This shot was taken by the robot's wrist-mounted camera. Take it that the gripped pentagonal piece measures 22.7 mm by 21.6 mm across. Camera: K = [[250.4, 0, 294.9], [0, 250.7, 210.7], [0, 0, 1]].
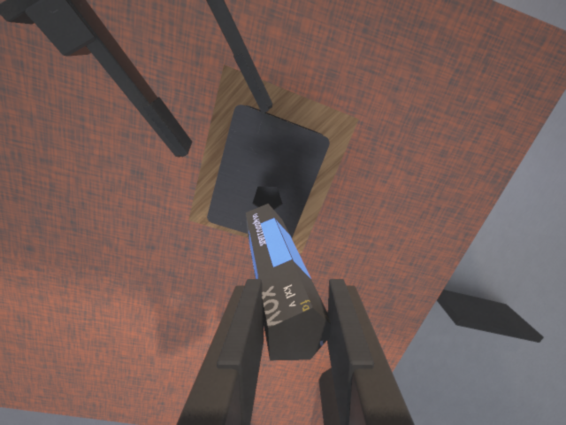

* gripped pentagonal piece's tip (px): [262, 221]
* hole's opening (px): [267, 199]
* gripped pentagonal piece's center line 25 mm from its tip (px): [269, 242]
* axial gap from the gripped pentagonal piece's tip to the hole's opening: 44 mm
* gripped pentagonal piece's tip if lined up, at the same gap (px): [262, 223]
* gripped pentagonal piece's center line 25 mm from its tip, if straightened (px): [258, 241]
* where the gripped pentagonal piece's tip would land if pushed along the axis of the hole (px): [267, 197]

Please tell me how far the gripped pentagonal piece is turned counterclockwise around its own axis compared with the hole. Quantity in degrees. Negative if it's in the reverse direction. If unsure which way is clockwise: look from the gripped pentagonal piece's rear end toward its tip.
20

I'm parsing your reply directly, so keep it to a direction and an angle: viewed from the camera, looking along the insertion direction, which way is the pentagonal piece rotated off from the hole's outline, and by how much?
counterclockwise 20°

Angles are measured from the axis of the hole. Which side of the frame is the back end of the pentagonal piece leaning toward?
Right
